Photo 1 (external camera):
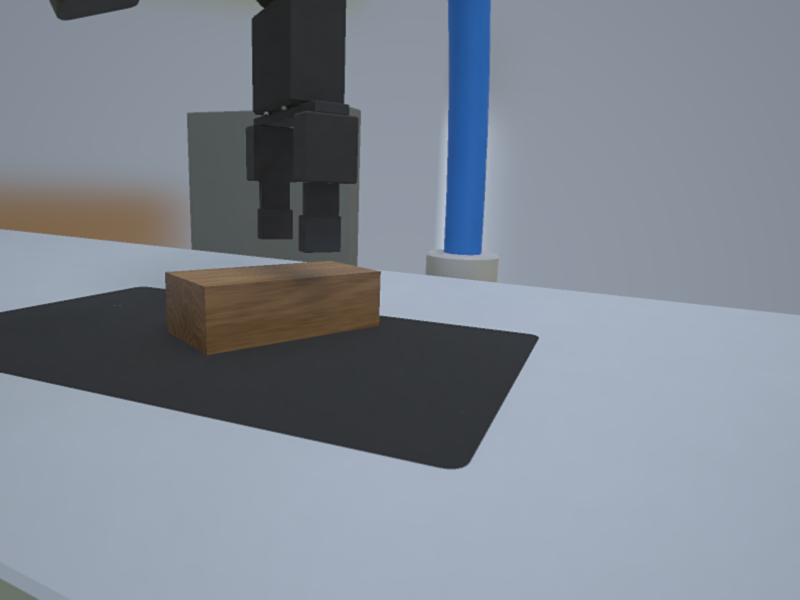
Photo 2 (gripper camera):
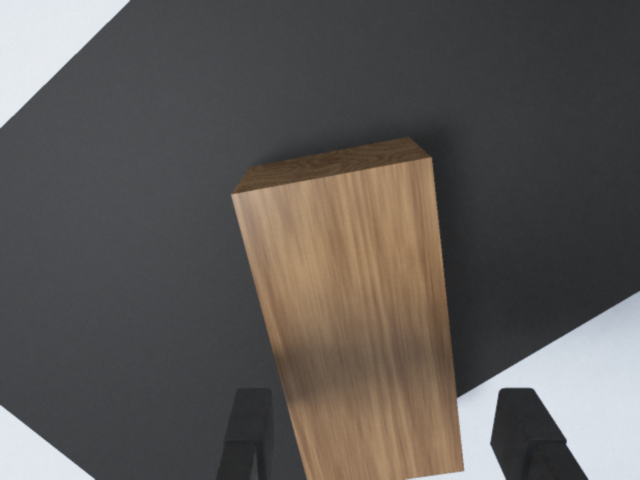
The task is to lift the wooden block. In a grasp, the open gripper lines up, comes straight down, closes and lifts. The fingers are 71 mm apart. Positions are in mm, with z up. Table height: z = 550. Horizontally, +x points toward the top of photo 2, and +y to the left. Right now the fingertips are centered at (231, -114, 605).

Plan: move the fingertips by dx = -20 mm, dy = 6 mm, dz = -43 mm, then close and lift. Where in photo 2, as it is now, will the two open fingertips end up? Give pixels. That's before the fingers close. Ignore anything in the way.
(269, 381) and (436, 381)

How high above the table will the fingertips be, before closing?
12 mm

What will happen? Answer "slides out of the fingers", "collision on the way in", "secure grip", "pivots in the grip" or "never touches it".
collision on the way in

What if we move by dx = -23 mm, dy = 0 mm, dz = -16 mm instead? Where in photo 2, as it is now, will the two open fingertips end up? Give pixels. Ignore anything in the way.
(279, 437) and (470, 436)

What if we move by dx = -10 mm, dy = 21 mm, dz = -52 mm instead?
(237, 350) and (401, 350)

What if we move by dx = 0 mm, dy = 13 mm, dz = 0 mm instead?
(231, 417) and (451, 417)

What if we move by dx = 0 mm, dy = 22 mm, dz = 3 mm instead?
(202, 423) and (426, 423)

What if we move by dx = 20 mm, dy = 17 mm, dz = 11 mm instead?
(208, 388) and (457, 388)
